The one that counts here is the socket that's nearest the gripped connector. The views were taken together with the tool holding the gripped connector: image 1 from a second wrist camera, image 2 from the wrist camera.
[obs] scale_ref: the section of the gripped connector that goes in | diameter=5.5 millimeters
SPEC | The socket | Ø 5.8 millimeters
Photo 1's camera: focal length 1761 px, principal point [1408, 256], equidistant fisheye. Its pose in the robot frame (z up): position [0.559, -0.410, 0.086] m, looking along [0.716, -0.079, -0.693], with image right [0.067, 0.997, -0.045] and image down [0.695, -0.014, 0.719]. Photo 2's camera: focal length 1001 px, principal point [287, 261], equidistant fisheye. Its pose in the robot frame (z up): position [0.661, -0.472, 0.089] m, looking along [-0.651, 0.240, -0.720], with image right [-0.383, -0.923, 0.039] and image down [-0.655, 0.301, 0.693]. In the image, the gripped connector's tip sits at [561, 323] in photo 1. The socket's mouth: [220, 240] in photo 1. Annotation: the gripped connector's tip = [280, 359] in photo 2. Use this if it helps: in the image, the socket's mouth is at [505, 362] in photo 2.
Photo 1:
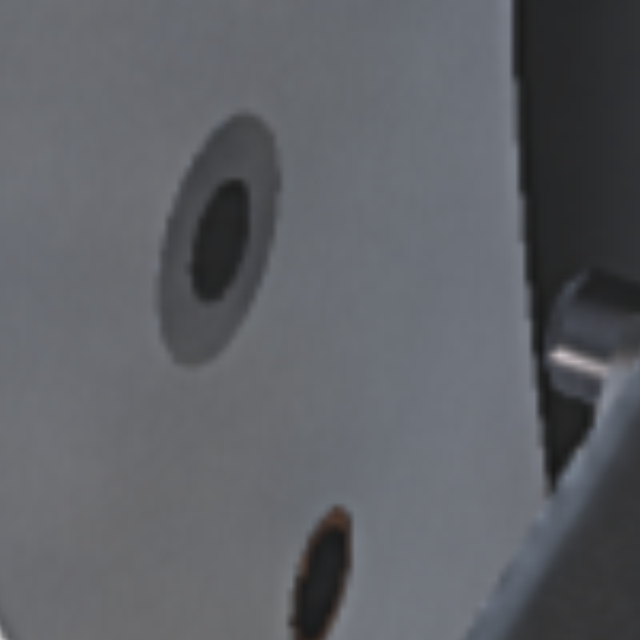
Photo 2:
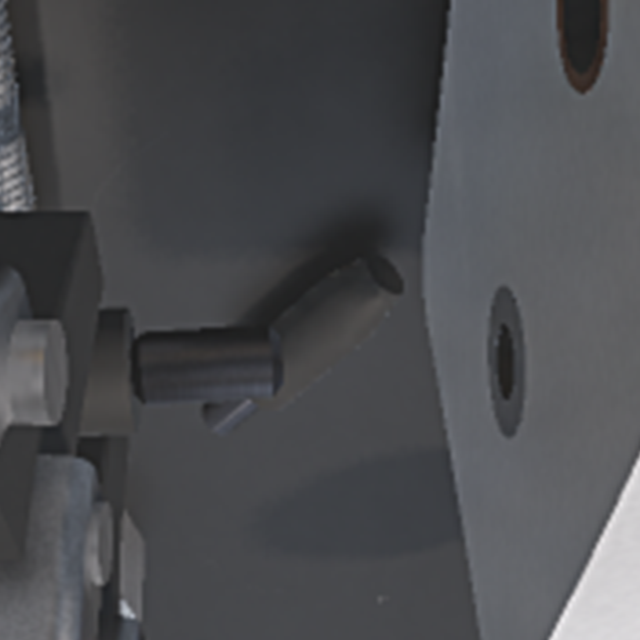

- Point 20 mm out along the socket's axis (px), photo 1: [620, 360]
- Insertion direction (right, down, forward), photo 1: [-0.95, -0.25, -0.20]
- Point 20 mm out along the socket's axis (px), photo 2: [238, 371]
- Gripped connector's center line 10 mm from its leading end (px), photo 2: [146, 369]
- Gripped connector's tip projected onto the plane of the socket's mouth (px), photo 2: [503, 351]
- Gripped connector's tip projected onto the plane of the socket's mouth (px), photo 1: [230, 225]
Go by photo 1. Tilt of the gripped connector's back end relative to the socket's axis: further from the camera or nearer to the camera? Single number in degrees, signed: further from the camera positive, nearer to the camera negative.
-1.9
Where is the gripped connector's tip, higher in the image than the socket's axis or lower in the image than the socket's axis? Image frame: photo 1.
Higher
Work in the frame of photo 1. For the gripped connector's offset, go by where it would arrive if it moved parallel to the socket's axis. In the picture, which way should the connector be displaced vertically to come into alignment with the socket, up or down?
Down
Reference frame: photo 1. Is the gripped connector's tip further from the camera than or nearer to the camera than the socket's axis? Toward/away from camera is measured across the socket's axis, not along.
Further
